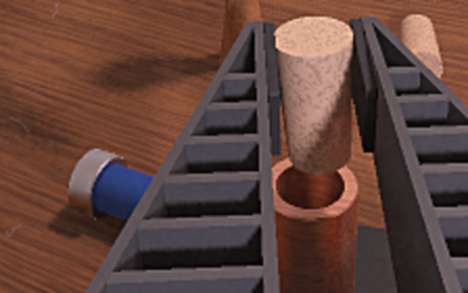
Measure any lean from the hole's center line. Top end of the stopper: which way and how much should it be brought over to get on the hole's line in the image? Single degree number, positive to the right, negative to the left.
3°

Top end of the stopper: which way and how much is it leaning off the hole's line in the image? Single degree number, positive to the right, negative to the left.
-3°

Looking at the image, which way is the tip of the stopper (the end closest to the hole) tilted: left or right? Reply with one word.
right

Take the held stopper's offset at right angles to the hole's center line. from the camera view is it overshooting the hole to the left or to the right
to the right

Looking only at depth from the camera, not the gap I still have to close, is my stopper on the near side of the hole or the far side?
It's on the near side.

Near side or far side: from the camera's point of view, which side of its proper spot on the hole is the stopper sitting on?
Near side
